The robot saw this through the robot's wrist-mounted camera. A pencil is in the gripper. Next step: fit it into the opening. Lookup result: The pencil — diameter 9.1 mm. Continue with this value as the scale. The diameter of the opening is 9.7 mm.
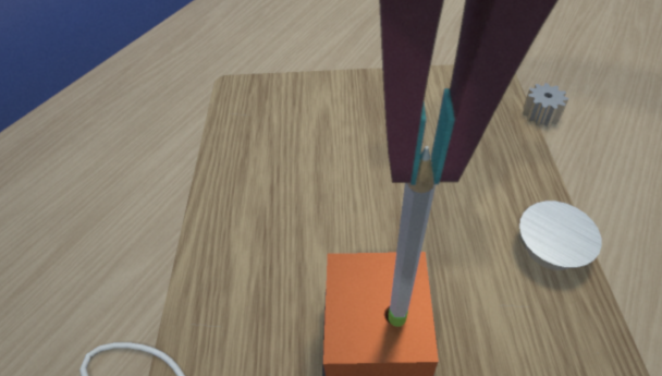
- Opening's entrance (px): (394, 314)
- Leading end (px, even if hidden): (397, 318)
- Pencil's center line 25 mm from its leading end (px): (400, 300)
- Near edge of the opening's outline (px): (393, 323)
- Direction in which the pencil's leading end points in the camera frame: [0.01, 0.57, 0.82]
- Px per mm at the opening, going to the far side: 1.9
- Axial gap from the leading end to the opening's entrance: 2.9 mm
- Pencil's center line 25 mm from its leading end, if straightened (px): (400, 295)
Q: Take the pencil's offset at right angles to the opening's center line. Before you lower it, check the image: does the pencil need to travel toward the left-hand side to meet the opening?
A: Yes
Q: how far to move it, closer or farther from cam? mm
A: farther, 2.8 mm
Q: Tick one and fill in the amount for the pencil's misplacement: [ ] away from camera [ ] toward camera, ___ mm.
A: Toward camera, 2.8 mm
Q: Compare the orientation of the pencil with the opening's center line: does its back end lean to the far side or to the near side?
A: Near side
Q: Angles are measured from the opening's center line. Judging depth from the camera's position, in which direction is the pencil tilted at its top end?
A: Toward the camera's position
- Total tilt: 6°
